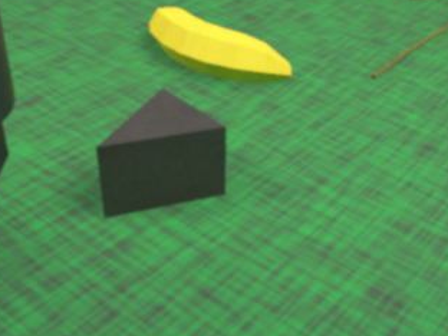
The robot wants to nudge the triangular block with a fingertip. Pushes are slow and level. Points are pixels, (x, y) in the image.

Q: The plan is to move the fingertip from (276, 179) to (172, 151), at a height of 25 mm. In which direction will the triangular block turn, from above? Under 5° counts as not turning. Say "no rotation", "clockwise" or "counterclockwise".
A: counterclockwise
